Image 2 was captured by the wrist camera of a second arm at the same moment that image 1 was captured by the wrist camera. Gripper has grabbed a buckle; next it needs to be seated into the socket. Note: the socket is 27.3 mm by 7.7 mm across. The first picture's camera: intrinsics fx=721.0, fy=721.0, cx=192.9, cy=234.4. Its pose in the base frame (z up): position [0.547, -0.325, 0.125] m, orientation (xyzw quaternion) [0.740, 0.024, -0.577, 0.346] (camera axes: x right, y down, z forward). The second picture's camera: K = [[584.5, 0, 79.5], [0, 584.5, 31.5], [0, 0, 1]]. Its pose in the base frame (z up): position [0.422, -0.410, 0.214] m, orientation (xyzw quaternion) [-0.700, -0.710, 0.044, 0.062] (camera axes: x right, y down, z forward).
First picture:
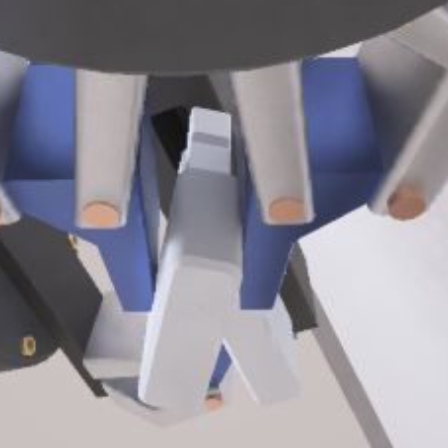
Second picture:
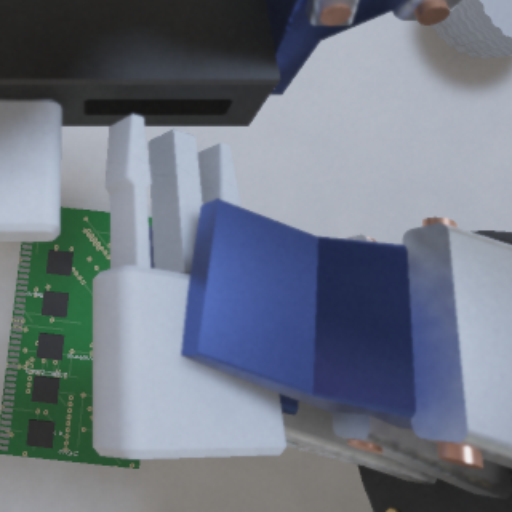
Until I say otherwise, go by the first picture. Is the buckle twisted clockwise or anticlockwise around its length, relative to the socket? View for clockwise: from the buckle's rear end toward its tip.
clockwise
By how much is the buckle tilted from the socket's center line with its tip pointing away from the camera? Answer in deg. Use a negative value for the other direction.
-2
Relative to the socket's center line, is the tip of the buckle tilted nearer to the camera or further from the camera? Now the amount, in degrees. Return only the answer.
2° nearer
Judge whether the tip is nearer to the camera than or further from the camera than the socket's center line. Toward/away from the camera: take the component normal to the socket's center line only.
nearer
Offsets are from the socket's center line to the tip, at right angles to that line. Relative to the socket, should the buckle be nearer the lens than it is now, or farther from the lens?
Farther
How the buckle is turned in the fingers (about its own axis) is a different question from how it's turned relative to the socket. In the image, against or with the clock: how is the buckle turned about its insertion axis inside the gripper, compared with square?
with the clock
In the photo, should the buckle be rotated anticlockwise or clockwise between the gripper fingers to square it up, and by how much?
It should be rotated 13° anticlockwise between the fingers.
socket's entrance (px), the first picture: (193, 167)
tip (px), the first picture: (199, 164)
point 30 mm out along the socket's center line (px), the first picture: (191, 257)
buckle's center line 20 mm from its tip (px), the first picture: (194, 226)
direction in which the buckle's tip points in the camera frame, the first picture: [0.05, -0.61, 0.79]
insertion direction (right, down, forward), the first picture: [0.01, -0.58, 0.81]
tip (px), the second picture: (171, 136)
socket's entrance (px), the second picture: (156, 107)
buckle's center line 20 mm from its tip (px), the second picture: (179, 248)
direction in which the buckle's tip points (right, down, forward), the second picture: [0.02, -0.84, 0.54]
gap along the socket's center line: 4.9 mm
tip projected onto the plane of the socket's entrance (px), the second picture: (169, 112)
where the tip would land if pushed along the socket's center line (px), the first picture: (199, 152)
